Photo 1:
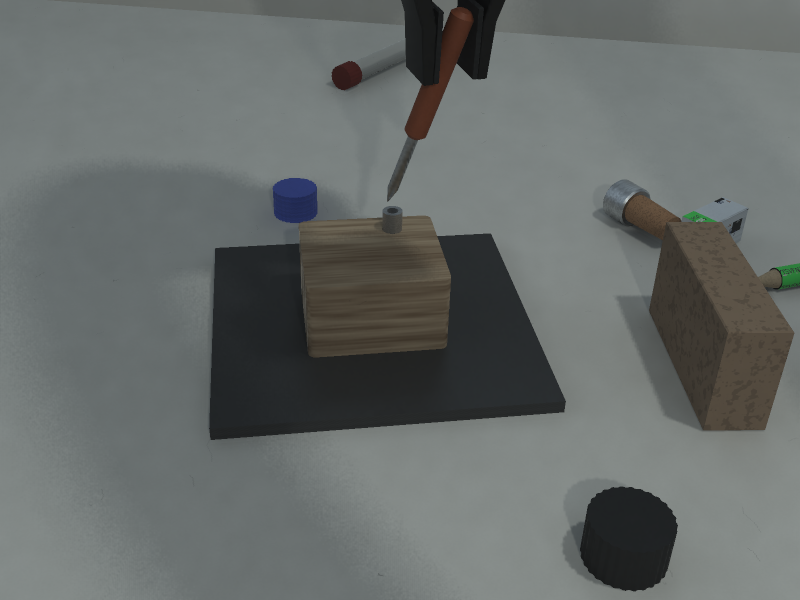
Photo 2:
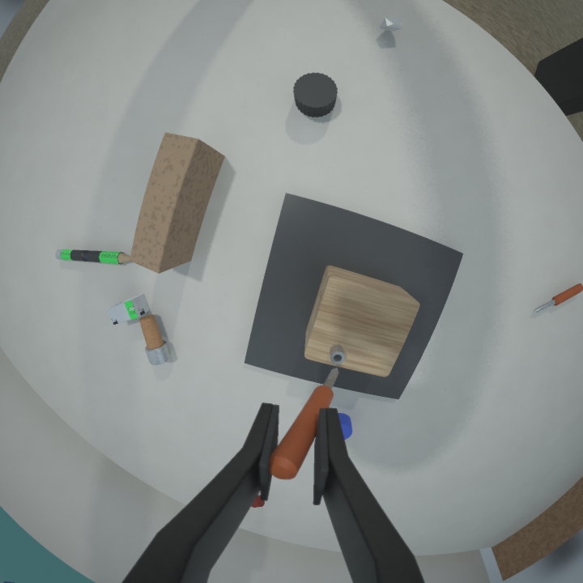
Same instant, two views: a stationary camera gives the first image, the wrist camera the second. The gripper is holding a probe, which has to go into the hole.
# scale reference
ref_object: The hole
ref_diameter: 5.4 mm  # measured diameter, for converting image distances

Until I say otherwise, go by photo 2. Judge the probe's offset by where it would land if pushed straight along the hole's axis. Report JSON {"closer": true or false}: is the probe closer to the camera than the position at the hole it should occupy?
{"closer": false}
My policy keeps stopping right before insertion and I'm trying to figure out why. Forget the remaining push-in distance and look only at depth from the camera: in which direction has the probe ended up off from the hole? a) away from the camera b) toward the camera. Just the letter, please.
a
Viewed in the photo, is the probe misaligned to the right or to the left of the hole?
Left
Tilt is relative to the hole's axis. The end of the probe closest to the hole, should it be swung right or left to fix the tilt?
It should be swung left.
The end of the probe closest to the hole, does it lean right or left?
It leans right.
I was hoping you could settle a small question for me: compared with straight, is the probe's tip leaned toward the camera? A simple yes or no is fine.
No
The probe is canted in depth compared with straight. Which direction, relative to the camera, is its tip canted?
Away from the camera
